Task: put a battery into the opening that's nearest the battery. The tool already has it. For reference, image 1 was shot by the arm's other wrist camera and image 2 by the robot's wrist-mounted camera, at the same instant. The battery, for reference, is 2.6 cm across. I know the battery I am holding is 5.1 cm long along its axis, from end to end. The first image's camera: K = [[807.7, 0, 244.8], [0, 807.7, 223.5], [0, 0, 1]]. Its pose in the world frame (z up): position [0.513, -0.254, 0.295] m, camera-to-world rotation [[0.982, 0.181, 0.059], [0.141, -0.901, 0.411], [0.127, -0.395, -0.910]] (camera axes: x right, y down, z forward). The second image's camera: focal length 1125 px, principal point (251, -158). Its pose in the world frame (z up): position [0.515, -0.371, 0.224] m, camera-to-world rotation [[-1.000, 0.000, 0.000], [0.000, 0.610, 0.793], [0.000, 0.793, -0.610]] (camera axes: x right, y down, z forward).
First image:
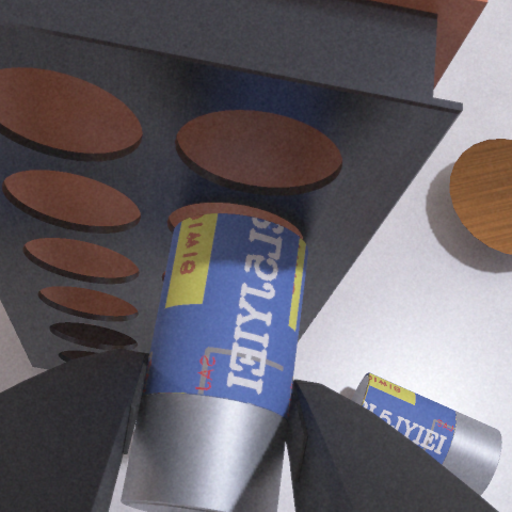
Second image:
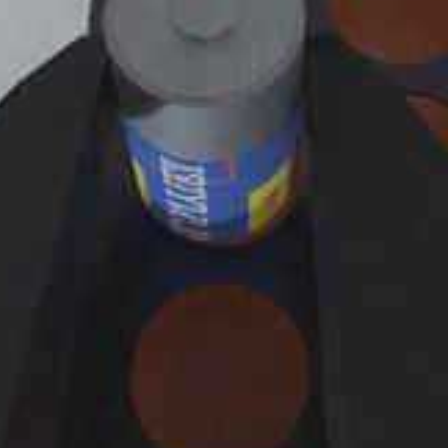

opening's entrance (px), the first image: (234, 233)
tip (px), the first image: (240, 242)
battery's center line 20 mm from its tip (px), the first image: (225, 342)
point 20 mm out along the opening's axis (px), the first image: (218, 333)
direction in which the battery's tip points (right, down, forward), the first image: [0.14, -0.90, 0.41]
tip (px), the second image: (214, 162)
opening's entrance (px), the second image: (223, 165)
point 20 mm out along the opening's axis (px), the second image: (220, 114)
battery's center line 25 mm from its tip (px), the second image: (210, 96)
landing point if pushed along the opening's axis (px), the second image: (214, 165)
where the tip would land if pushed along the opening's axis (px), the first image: (241, 235)
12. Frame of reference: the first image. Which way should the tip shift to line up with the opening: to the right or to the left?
left
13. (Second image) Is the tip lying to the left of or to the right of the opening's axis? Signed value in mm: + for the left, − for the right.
1
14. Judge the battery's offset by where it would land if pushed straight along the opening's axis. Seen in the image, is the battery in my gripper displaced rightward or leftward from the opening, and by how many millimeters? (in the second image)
Leftward, 1 mm
